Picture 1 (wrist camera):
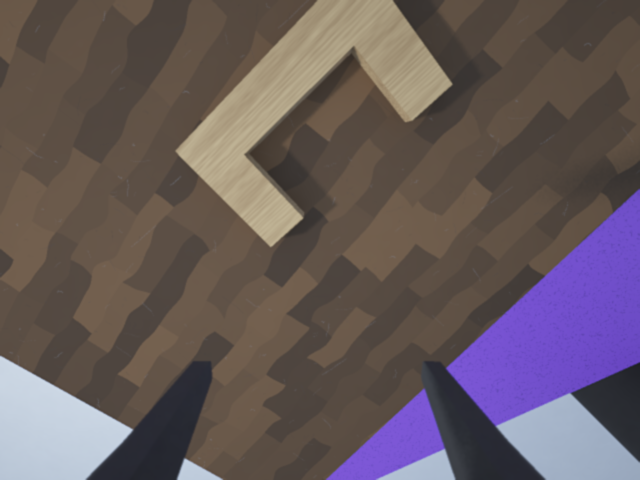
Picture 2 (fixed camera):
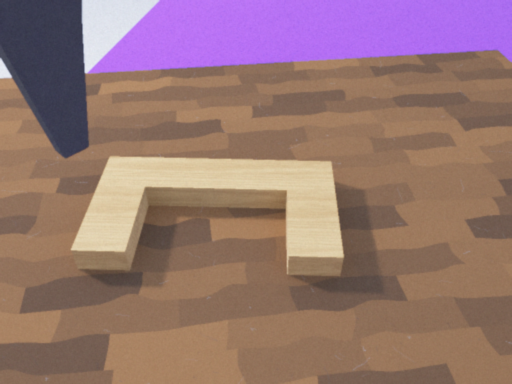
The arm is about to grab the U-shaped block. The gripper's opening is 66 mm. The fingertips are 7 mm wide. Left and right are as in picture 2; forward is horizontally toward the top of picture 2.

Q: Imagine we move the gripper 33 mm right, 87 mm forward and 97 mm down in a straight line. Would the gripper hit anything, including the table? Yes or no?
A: No
